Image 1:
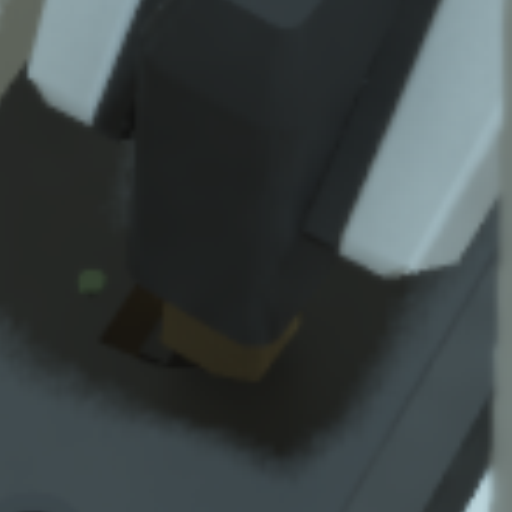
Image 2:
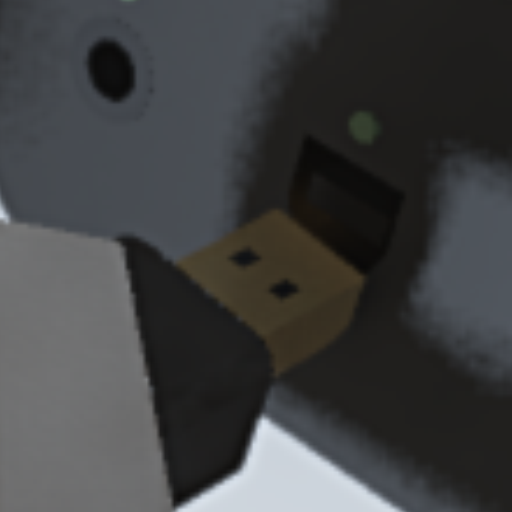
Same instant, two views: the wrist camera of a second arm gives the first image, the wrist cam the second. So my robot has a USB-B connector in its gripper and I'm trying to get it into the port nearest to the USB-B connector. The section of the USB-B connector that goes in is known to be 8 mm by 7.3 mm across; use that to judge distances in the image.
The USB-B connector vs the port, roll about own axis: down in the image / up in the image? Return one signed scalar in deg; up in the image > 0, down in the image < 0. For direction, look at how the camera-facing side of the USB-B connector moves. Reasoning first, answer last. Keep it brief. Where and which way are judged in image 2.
Across its leading end, its midline runs from (266, 248) to (353, 317)
Matched to the port, that would run from (265, 252) to (354, 313)
So it's rolled about 5° down in the image
Answer: -5
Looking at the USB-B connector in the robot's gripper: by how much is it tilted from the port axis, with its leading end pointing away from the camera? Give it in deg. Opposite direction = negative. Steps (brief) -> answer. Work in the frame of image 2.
If it were straight, the USB-B connector would be seen about 42° from end-on
It's seen about 49° from end-on
Its back end leans 49 - 42 = 7° away from the camera, so its leading end points towards the camera
Answer: -7
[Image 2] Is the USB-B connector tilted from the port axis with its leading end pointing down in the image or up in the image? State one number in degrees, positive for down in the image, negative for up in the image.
-2
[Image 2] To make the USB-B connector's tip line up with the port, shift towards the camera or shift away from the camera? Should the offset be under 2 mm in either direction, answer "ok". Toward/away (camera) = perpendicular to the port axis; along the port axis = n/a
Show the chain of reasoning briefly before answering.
Image 2: leading end at (309, 282), port at (339, 213)
Image 1: leading end at (235, 329), port at (173, 318)
Let g be the gap along the axis, d the offset away from image 2's camera, and s the offset downward in image 2
s ≈ 3.2 mm
In image 2 it looks 3.7 mm out along the axis: 0.66 g + 0.75 d - 0.01 s = 3.7
In image 1 it looks -1.0 mm out along the axis: 0.57 g - 0.77 d + 0.28 s = -1.0
Solving: g = 1.6 mm, d = 3.6 mm
Answer: towards
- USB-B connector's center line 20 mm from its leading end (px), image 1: (253, 180)
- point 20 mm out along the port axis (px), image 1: (164, 148)
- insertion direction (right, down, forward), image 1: [-0.03, 0.57, 0.82]
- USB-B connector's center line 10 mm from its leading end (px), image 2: (206, 340)
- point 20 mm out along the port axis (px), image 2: (140, 308)
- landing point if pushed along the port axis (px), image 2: (323, 275)
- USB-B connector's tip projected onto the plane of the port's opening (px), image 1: (235, 341)
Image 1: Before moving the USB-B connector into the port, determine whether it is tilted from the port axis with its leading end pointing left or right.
left
